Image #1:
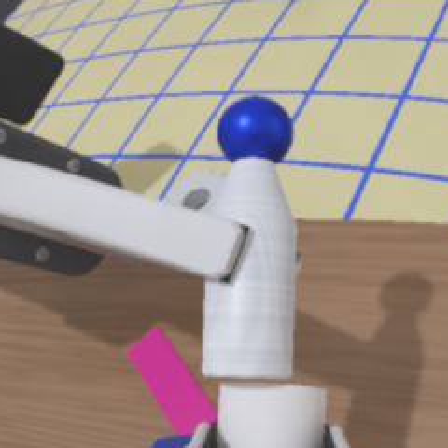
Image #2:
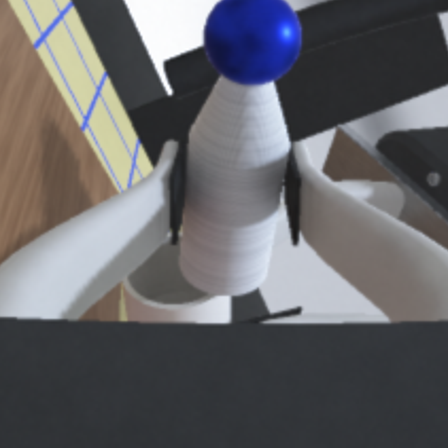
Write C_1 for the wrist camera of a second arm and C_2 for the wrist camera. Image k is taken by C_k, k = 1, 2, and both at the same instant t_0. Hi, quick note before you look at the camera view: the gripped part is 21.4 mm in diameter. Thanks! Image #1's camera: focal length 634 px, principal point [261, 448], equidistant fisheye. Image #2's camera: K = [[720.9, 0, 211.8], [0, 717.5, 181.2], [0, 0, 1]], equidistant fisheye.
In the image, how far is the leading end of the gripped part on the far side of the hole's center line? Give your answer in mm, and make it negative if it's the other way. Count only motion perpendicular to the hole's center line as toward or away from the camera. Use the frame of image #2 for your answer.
-1.3

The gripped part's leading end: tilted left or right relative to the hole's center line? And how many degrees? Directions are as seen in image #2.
5.7 degrees left

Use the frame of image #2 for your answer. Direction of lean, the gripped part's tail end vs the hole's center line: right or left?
right

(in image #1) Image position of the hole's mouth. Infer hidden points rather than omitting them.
[273, 386]

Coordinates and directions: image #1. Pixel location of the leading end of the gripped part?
[247, 376]

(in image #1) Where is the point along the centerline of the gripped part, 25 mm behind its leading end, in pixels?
[250, 272]

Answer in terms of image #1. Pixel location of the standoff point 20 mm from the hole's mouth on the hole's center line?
[278, 309]

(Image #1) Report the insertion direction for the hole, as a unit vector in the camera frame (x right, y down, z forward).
[-0.06, 1.00, 0.04]

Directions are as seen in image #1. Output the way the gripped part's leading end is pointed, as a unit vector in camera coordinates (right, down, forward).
[-0.03, 0.99, 0.14]

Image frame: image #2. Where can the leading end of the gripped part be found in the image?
[223, 266]

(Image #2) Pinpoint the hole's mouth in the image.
[175, 268]

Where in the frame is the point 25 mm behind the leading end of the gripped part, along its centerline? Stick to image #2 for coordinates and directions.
[233, 184]

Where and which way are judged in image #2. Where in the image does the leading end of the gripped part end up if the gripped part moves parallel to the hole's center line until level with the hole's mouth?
[223, 270]

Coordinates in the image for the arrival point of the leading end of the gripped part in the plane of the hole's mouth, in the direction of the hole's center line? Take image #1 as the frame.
[246, 382]

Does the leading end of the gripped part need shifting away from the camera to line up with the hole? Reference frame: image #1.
yes

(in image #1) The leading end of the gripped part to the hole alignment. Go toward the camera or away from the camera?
away

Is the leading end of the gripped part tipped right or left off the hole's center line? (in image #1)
right

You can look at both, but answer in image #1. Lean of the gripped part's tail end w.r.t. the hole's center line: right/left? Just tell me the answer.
left
